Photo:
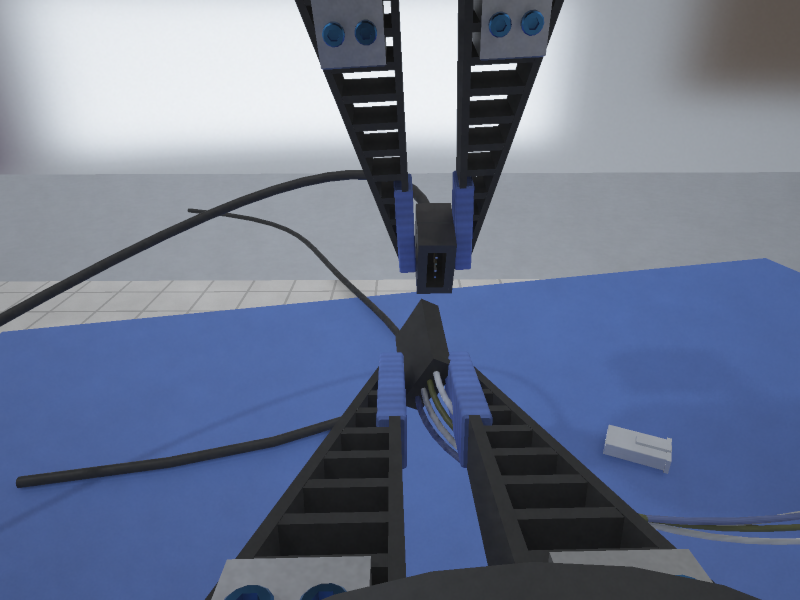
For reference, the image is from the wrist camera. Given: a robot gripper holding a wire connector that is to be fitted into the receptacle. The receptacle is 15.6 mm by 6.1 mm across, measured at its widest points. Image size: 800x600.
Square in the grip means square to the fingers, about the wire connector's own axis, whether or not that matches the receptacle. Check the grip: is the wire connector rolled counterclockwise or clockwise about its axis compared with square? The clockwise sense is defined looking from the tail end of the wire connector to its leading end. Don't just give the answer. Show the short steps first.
Across its leading end, its midline runs from [407, 317] to [424, 324]
Square in the fingers, that would run from [406, 321] to [425, 320]
So it's rolled about 29° clockwise
Final answer: Clockwise
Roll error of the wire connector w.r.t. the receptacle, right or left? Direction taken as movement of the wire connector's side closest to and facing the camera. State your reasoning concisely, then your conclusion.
Across its leading end, its midline runs from [407, 317] to [424, 324]
Matched to the receptacle, that would run from [406, 321] to [425, 320]
So it's rolled about 29° right
Final answer: Right
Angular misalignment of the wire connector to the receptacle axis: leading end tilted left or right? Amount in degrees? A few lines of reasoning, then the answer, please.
Leading end at [416, 320]
20 mm back along its center line: [424, 368]
If it were straight, that would be at [419, 378]
The difference has a component of 5.7 px right
At about 3.92 px/mm, that's 5.7 / 3.92 = 1.5 mm
Its tail end leans asin(1.5 / 20) = 4° that way, so its leading end points left
Final answer: Left, 4 degrees
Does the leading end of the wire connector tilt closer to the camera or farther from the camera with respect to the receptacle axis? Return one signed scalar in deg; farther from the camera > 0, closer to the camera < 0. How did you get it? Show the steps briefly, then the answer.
If it were straight, the wire connector would be seen about 48° from end-on
It's seen about 38° from end-on
Its tail end leans 48 - 38 = 10° closer to the camera, so its leading end points farther from the camera
Final answer: 10
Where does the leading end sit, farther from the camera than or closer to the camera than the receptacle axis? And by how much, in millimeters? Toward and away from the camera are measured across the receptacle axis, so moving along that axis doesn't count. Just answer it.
Closer, 9.4 mm
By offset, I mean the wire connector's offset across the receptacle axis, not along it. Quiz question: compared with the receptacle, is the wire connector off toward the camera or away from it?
Toward it
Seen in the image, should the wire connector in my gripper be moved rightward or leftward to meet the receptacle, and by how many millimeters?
Rightward, 7.2 mm
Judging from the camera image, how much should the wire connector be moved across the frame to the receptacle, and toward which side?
7.2 mm toward the right
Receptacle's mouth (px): [435, 270]
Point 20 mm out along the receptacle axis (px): [440, 314]
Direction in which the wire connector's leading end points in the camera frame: [-0.08, -0.58, 0.81]
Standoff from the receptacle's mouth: 30.3 mm
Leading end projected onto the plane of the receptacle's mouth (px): [412, 251]
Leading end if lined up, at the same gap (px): [442, 340]
